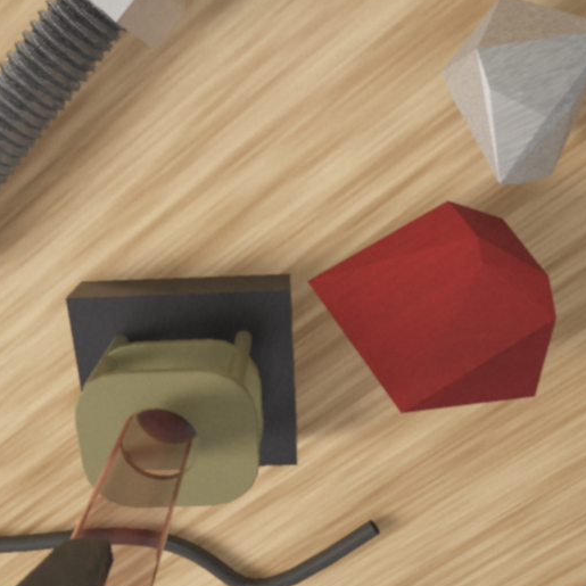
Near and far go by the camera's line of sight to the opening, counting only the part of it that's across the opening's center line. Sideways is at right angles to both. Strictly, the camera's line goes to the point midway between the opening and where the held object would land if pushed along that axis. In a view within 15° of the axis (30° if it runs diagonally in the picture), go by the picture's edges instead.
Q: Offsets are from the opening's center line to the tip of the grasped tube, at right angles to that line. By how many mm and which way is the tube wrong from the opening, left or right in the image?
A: 1.4 mm left
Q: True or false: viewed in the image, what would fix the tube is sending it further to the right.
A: True
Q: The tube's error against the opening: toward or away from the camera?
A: Toward
